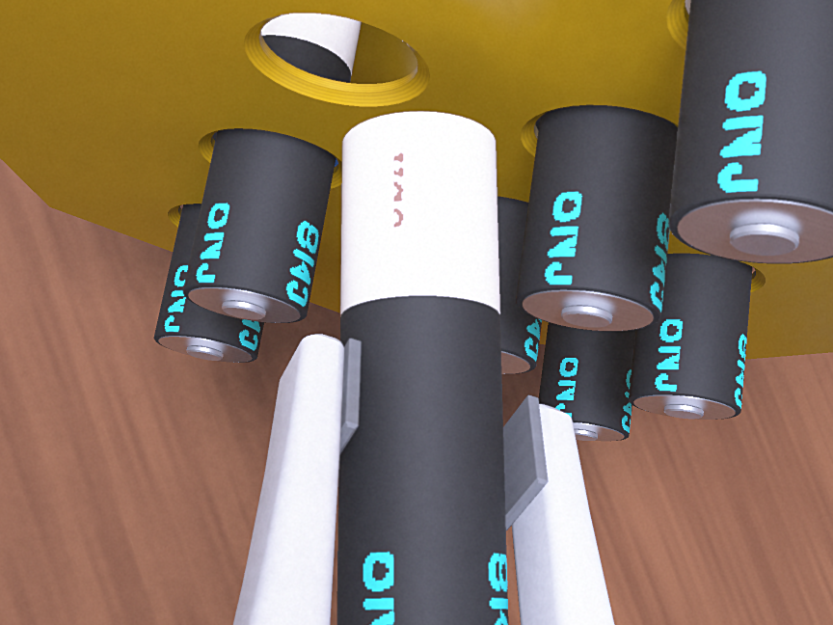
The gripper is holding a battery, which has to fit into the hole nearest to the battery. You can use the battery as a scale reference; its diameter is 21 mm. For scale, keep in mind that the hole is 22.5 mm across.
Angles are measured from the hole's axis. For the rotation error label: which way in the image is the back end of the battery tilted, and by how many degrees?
Right, 9°

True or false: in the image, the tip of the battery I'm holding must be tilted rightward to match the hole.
True

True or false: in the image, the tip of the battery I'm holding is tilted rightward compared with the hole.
False

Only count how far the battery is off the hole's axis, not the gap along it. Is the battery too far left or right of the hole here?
right

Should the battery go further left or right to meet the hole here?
left
